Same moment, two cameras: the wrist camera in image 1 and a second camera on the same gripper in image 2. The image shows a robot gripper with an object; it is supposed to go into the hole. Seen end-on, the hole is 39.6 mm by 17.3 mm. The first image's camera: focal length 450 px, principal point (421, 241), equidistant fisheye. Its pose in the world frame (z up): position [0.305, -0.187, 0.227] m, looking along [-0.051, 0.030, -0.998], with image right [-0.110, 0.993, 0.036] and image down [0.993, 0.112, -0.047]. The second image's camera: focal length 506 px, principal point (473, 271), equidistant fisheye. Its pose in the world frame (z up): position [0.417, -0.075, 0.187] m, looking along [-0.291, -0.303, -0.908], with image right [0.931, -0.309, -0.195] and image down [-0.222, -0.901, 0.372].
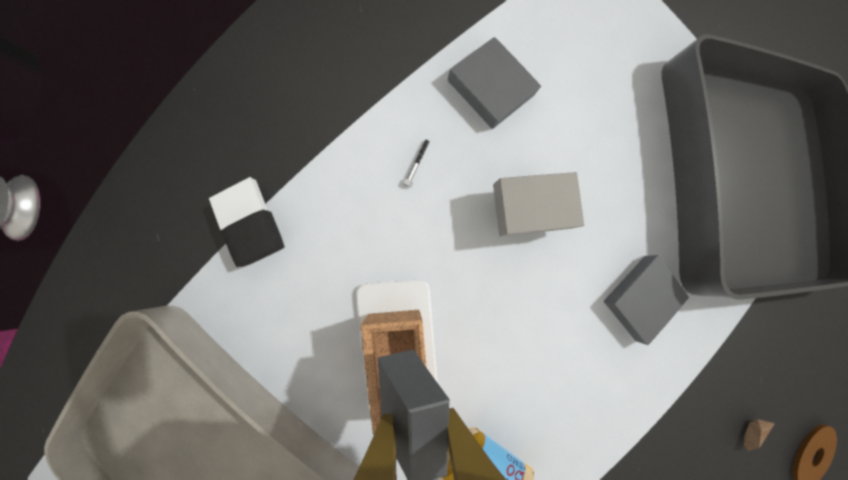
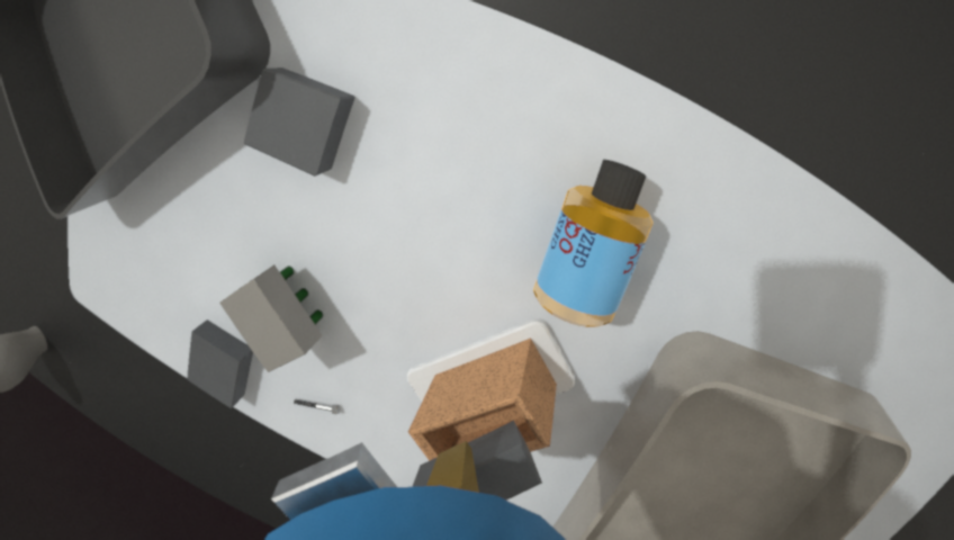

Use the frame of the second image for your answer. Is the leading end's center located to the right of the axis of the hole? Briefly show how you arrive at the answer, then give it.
Leading end at (475, 459), hole at (476, 440)
Gap along the axis ≈ 10.7 mm
Pushed straight in, it lands at (481, 439)
Its miss has a component of 4.0 px to the right
Scale that way ≈ 2.76 px/mm
Offset = 4.0 / 2.76 = 1.4 mm
=> Yes

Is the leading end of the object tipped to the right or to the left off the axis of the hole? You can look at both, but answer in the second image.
Left

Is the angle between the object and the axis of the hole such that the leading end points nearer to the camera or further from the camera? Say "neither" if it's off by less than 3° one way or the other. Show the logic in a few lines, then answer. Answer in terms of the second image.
If it were straight, the object would be seen about 45° from end-on
It's seen about 17° from end-on
Its back end leans 45 - 17 = 28° nearer to the camera, so its leading end points further from the camera
=> Further
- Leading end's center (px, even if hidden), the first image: (396, 391)
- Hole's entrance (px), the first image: (397, 379)
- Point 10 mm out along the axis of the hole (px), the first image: (396, 386)
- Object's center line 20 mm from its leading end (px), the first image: (415, 424)
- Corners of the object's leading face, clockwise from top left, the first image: (378, 357), (411, 350), (412, 421), (383, 428)
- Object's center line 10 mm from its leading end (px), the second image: (475, 468)
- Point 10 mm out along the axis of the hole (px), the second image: (471, 459)
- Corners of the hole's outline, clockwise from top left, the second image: (420, 437), (514, 407), (536, 442), (443, 469)
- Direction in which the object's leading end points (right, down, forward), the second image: [0.01, 0.08, 1.00]
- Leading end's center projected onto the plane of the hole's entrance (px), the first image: (397, 384)
